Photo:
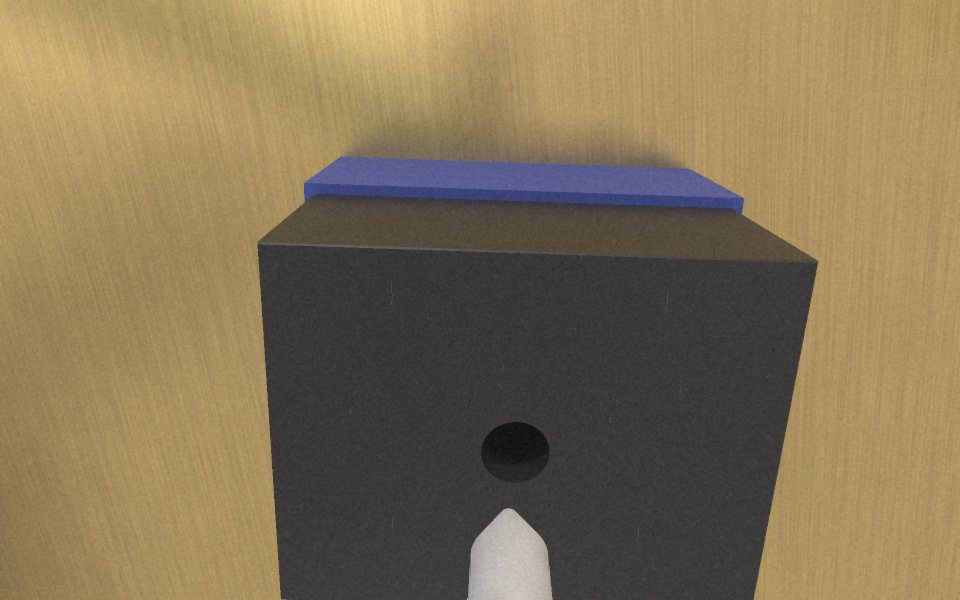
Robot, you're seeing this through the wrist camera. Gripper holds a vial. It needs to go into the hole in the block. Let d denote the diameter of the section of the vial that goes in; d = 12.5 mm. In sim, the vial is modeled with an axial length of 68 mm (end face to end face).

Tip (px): (508, 516)
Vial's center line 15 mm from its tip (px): (509, 571)
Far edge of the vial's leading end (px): (509, 523)
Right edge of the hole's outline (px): (549, 450)
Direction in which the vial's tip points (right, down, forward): [0.03, -0.29, 0.96]
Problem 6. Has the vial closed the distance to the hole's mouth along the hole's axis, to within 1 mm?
No
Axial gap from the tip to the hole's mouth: 24.8 mm
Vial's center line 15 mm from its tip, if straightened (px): (512, 574)
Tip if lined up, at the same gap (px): (521, 525)
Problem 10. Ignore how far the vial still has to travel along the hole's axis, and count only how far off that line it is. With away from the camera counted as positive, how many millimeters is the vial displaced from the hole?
-2.1 mm
